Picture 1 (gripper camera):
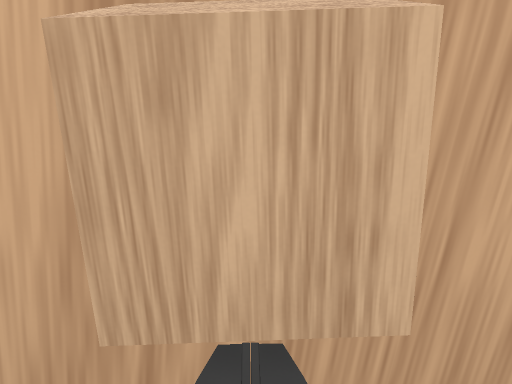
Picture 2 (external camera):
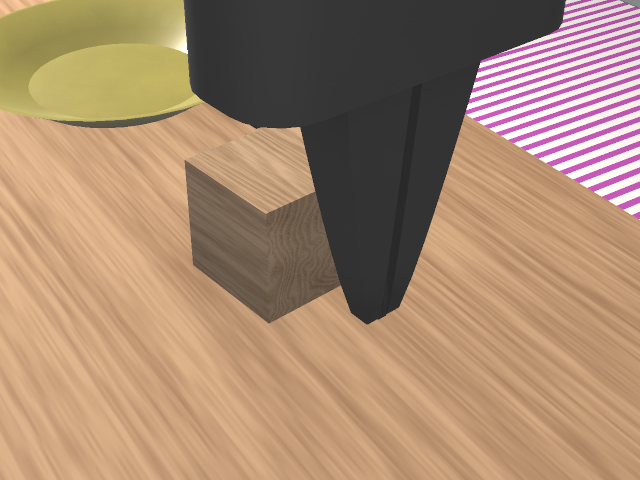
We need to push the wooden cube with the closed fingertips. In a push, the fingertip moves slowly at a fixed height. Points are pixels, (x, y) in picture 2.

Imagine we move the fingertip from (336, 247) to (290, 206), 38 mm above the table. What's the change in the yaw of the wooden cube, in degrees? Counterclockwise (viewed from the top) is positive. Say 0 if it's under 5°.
0
